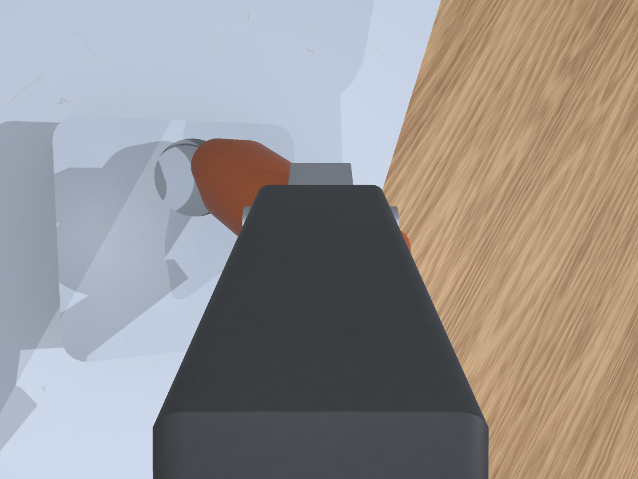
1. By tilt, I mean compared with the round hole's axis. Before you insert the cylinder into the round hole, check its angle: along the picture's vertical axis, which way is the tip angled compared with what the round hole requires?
Up

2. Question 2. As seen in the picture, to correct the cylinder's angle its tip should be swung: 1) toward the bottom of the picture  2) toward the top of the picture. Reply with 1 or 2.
1

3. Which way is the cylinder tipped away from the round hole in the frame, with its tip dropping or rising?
rising

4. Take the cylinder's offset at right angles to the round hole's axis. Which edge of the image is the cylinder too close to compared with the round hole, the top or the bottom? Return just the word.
top

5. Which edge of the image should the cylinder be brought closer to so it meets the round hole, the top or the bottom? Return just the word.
bottom

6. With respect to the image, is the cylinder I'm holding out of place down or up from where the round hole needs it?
up

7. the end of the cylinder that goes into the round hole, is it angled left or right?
left

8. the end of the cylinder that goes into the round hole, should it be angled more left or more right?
right

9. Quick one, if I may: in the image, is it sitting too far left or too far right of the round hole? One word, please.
right
